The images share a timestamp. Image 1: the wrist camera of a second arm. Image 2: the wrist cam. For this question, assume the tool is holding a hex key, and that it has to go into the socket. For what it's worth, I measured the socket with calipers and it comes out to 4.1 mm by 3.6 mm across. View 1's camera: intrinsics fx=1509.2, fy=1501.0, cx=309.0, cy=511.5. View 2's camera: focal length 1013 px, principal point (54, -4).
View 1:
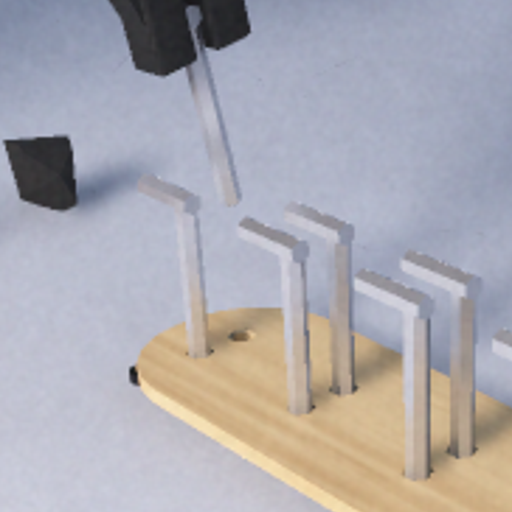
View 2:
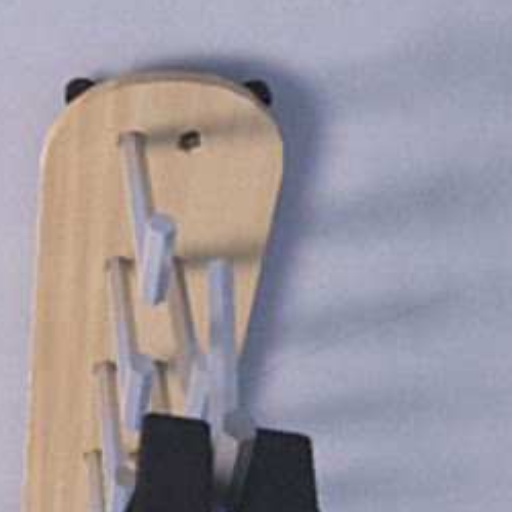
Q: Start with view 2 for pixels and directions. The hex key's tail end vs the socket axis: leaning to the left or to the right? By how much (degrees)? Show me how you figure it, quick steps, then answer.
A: Tip at (220, 267)
30 mm back along its center line: (223, 474)
If it were straight, that would be at (268, 484)
The difference has a component of 42.1 px to the left
At about 9.4 px/mm, that's 42.1 / 9.4 = 4.5 mm
Its tail end leans asin(4.5 / 30) = 9° that way, so its tip points to the right
=> Left, 9°
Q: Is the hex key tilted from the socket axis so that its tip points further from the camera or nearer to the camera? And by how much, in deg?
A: Further, 5°
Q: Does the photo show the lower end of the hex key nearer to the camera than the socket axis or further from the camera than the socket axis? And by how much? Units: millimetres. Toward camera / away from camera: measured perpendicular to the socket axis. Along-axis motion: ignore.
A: Nearer, 0.1 mm
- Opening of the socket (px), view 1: (241, 335)
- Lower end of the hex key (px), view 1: (231, 202)
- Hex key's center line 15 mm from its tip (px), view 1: (210, 118)
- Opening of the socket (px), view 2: (191, 142)
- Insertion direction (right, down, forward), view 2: [-0.04, -0.55, 0.83]
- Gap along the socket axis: 24.7 mm
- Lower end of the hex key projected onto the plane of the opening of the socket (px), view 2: (192, 141)
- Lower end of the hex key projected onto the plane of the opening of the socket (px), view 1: (241, 335)
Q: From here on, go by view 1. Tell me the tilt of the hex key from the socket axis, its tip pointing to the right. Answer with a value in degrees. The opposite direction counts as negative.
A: 9
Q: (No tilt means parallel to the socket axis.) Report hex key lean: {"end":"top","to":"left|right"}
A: {"end":"top","to":"left"}
